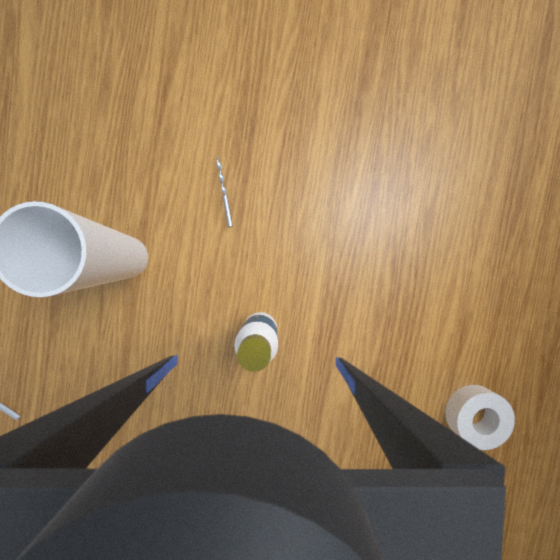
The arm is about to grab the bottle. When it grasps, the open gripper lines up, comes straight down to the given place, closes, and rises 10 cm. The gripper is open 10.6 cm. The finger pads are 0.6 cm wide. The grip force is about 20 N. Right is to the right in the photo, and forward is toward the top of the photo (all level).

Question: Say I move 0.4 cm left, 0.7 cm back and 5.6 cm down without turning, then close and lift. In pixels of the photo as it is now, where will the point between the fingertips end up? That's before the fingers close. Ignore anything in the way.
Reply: [256, 344]

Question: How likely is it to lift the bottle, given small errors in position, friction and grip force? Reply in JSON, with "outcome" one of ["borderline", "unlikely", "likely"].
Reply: {"outcome": "likely"}
